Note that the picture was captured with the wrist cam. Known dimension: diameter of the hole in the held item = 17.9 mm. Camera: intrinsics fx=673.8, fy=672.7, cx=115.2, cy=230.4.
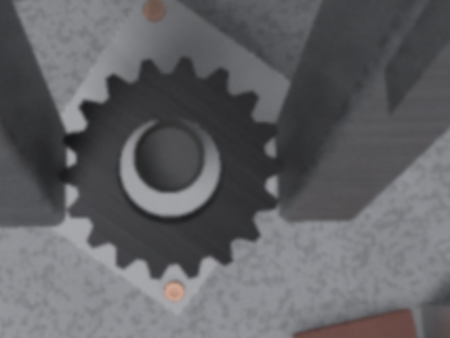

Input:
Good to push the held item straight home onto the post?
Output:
Yes. It's lined up and straight, so guide it straight on.
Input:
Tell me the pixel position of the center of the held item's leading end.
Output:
[169, 166]
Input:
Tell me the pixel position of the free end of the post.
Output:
[169, 158]
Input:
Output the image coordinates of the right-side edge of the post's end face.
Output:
[199, 158]
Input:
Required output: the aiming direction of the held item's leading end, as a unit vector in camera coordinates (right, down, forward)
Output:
[0.07, -0.18, 0.98]
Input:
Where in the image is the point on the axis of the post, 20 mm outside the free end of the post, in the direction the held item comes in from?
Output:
[169, 167]
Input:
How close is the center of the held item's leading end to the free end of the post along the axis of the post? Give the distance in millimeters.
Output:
Unclear from nearly end-on: roughly 0 to 10 mm. A side view would help.
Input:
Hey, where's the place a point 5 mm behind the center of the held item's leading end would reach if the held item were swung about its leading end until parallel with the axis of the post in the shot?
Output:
[169, 169]
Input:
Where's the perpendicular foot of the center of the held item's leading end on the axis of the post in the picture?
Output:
[169, 161]
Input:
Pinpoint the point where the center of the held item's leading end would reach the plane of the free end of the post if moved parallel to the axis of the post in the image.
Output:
[169, 163]
